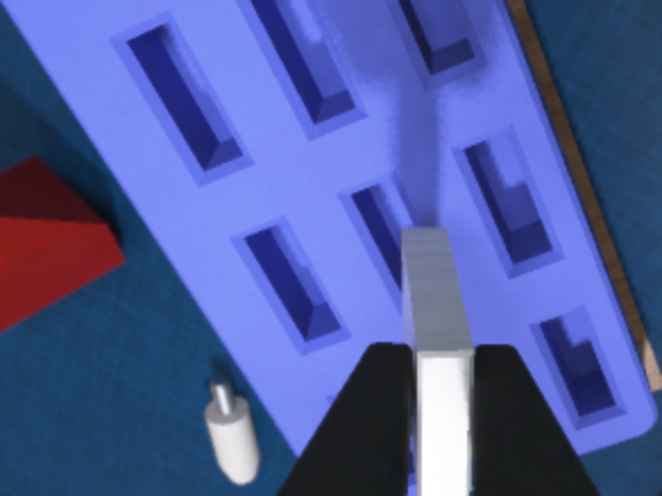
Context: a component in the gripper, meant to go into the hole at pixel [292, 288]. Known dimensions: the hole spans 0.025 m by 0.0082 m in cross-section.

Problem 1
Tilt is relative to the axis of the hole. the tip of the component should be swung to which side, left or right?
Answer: right

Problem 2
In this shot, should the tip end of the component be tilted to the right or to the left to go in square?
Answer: It should be tilted to the right.

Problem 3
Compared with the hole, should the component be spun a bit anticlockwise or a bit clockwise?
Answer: anticlockwise

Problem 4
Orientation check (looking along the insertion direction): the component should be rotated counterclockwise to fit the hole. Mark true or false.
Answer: True

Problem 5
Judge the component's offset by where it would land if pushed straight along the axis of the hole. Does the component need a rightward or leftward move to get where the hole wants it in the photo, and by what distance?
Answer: Leftward, 23.4 mm

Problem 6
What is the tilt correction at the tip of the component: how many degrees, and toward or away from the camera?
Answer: 4° toward the camera

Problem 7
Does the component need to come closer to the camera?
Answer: No.

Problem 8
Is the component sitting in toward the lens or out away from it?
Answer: in

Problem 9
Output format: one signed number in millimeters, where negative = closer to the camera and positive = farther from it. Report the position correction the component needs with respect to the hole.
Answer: 12.7
